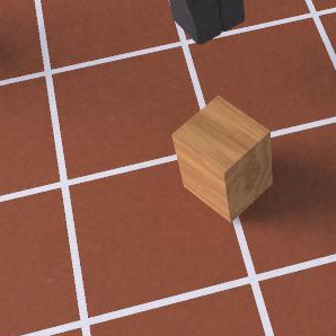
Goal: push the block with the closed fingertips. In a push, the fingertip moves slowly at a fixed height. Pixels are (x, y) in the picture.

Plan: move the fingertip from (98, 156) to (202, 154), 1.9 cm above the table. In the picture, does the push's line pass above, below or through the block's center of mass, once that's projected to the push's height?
Through it

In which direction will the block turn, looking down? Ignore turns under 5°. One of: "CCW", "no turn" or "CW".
no turn
